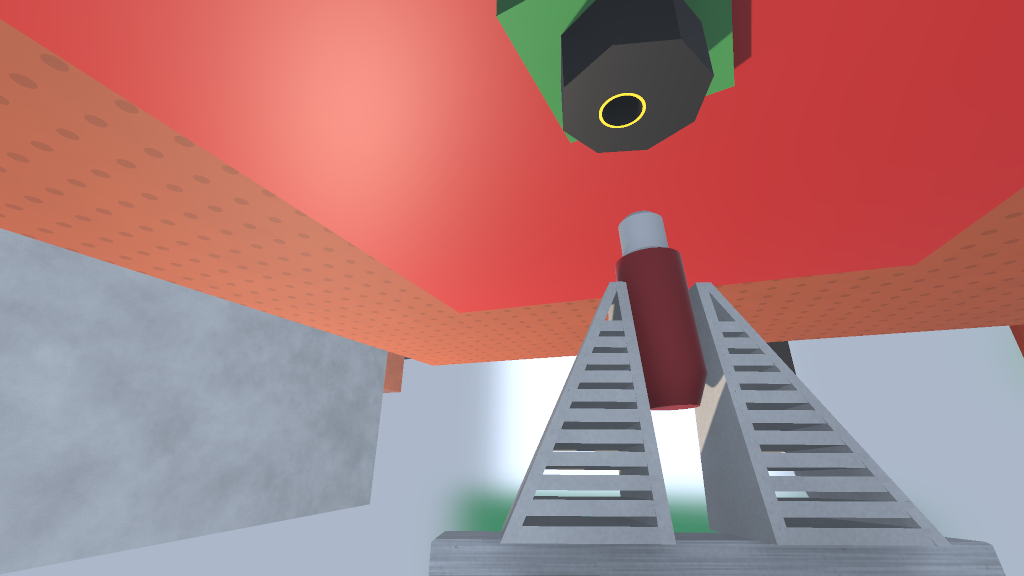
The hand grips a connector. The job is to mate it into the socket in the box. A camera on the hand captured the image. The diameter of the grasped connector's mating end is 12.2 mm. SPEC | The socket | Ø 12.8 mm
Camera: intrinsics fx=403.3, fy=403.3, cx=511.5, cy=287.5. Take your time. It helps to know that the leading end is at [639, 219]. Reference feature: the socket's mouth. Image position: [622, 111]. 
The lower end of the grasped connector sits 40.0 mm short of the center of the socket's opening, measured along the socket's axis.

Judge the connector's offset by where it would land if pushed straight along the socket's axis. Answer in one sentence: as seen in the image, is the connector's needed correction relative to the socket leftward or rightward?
Its needed correction is leftward.
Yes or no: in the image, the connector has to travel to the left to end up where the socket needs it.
Yes
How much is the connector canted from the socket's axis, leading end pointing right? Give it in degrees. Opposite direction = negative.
-3
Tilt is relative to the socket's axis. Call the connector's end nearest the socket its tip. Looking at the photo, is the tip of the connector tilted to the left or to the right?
To the left.
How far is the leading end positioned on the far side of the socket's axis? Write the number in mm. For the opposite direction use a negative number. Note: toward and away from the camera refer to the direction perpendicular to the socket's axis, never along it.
0.4
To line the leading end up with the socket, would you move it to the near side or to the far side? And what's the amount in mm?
0.4 mm to the near side
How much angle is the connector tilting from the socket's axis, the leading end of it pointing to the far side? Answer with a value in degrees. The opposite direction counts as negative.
1
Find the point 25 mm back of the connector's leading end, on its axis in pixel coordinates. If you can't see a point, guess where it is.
[654, 299]
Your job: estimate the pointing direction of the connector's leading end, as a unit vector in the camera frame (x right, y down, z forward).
[-0.04, -0.92, 0.39]
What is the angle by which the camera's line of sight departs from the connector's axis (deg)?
60
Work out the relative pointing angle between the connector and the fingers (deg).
4
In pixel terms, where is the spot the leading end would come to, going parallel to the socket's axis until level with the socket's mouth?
[625, 111]
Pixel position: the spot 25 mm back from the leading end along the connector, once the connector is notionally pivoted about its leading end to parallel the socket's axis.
[649, 301]
